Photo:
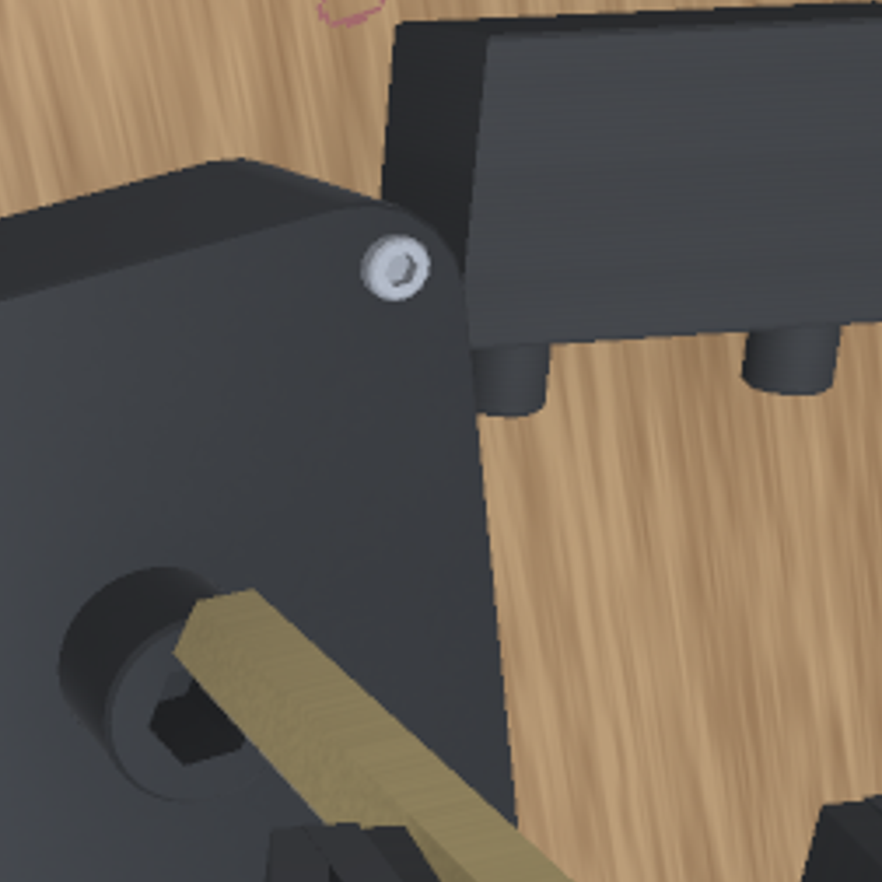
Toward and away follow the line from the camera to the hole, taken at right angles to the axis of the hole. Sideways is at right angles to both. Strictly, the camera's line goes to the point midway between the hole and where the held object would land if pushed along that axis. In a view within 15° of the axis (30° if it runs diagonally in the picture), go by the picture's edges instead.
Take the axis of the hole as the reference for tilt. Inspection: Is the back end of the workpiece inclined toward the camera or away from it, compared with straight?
The back end is inclined 2° toward the camera.
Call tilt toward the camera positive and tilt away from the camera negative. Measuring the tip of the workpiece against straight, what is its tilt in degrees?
-2°
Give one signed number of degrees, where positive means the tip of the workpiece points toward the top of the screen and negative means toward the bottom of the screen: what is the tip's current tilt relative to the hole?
2
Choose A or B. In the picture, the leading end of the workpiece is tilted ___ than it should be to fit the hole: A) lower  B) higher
B
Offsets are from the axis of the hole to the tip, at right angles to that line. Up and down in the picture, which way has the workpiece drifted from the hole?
Up
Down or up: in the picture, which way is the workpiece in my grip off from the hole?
up
